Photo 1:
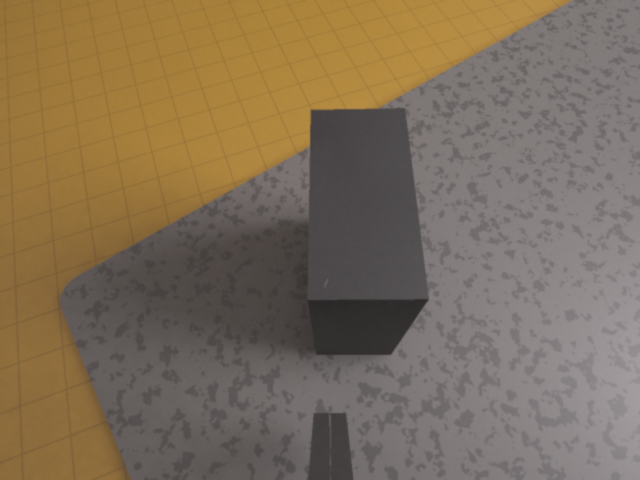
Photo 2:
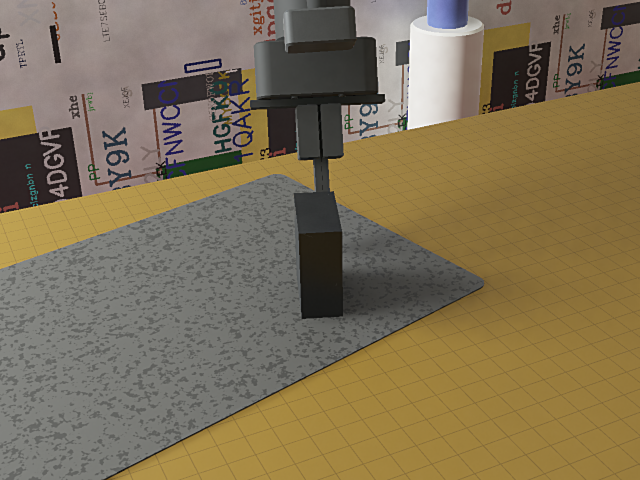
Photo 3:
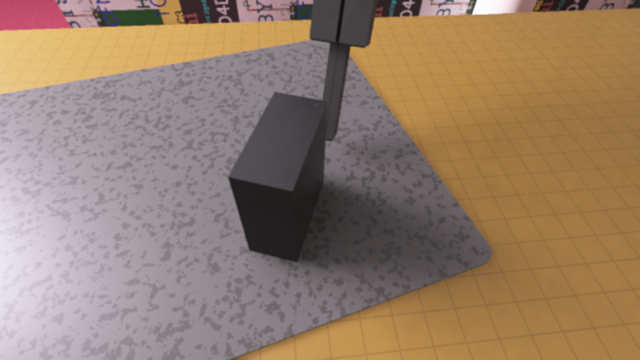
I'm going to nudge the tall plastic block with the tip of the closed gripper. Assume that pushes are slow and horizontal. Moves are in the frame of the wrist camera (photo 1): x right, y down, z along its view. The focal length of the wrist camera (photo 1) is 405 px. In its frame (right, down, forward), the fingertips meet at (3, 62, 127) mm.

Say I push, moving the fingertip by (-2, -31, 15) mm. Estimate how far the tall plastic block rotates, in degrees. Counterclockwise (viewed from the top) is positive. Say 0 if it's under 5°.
-6

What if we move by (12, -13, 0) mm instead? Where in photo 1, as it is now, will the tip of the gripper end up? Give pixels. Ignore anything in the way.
(367, 394)

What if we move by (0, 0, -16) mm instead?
(331, 465)
